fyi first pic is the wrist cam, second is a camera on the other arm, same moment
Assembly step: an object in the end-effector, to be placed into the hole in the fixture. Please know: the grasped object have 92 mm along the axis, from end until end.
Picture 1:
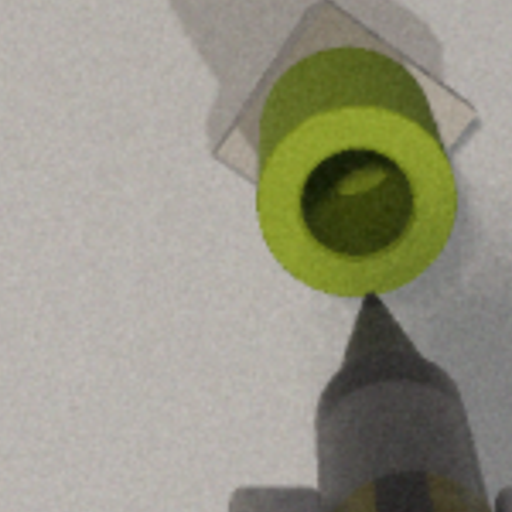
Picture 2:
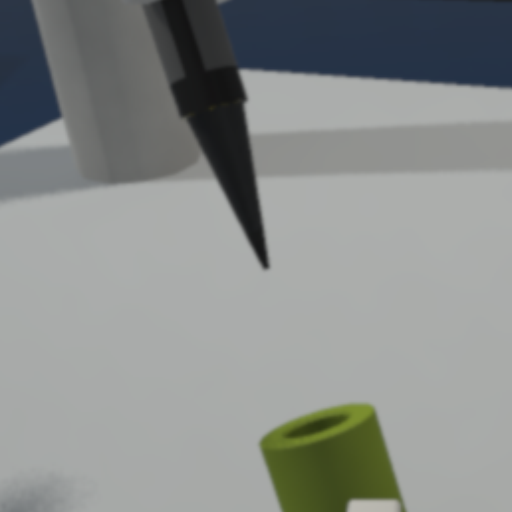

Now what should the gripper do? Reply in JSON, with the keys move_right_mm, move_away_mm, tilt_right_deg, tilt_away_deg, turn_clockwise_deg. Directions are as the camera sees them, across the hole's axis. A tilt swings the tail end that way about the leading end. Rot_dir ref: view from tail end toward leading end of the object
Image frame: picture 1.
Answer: {"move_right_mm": 0.0, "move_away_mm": 0.0, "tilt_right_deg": 0, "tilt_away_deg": 0, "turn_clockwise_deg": 0}
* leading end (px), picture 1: (370, 297)
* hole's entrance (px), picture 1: (356, 204)
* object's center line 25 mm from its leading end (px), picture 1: (381, 368)
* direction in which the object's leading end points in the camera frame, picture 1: [0.00, -0.37, 0.93]
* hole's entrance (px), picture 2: (316, 424)
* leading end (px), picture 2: (266, 269)
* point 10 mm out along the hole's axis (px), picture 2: (305, 389)
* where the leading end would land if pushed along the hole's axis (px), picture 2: (316, 424)
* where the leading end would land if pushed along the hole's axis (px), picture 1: (356, 204)
